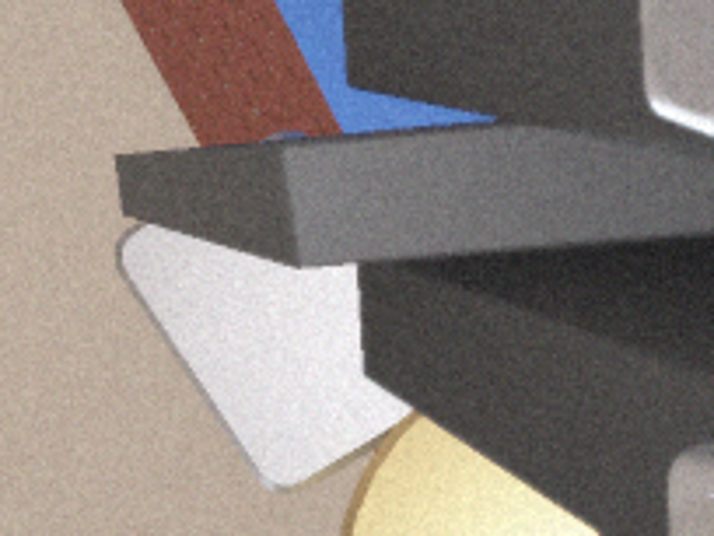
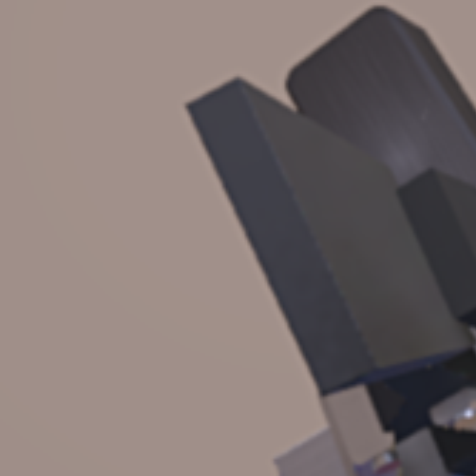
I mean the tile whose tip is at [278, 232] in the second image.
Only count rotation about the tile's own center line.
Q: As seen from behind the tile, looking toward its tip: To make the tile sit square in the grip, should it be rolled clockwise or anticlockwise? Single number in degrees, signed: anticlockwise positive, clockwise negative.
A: -4

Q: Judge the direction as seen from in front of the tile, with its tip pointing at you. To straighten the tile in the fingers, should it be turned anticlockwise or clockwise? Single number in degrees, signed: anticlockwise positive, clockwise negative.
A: 4
